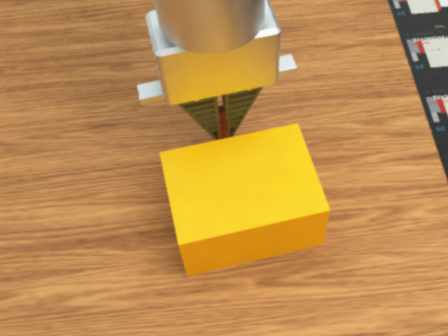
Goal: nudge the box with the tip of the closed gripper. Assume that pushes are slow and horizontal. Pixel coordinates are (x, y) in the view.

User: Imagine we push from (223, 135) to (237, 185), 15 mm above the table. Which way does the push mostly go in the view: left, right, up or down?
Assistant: down

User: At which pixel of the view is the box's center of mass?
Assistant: (243, 199)

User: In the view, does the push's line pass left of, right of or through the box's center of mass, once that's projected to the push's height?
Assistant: Through it

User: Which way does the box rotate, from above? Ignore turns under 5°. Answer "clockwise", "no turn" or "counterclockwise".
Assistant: no turn
